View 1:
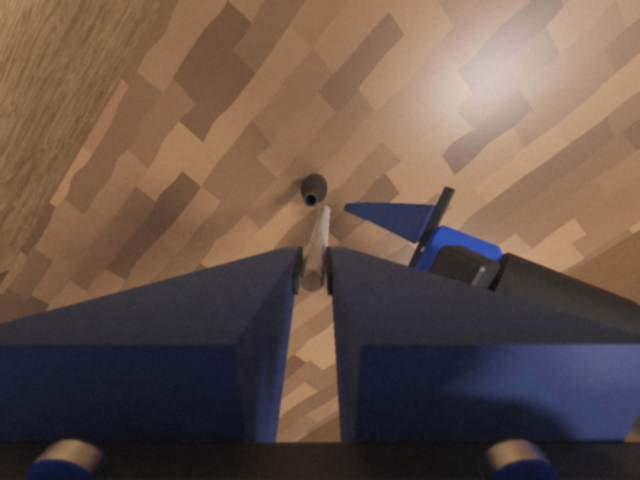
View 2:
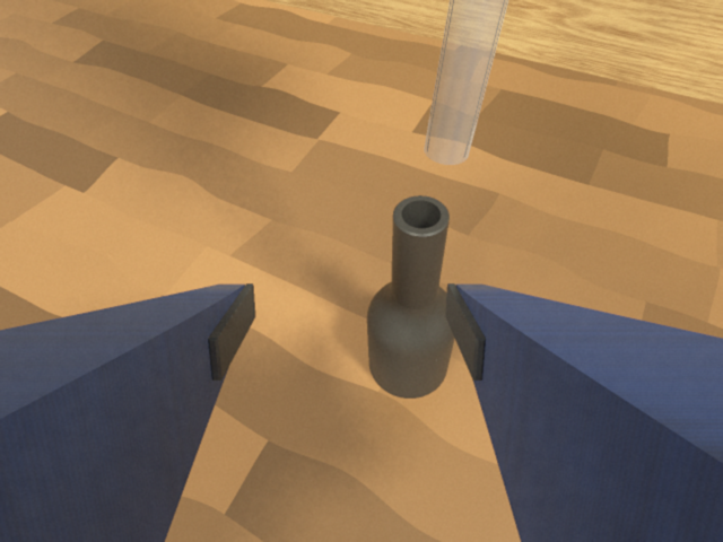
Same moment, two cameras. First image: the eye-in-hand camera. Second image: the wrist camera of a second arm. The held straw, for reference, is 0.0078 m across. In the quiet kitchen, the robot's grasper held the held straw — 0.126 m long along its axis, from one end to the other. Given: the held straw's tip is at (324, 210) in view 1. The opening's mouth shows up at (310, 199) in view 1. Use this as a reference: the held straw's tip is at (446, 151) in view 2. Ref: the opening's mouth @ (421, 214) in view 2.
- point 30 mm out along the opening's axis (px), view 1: (308, 208)
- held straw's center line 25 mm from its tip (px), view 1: (323, 216)
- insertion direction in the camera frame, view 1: [0.03, -0.36, 0.93]
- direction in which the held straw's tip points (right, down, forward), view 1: [0.05, -0.28, 0.96]
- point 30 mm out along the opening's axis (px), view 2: (431, 102)
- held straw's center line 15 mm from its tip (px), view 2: (464, 68)
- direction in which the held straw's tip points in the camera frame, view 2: [-0.05, 0.64, 0.76]
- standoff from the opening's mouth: 28.8 mm
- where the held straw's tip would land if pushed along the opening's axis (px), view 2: (432, 255)
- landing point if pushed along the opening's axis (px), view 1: (325, 202)
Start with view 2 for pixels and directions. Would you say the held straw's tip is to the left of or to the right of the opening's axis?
right
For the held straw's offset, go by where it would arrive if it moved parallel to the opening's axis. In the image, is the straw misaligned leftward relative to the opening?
No
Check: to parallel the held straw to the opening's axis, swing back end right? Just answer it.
no
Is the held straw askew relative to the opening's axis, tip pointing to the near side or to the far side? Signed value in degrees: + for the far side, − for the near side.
-3
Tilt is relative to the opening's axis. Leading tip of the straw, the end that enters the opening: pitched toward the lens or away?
Toward the lens
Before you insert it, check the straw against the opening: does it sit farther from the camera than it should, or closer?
Closer
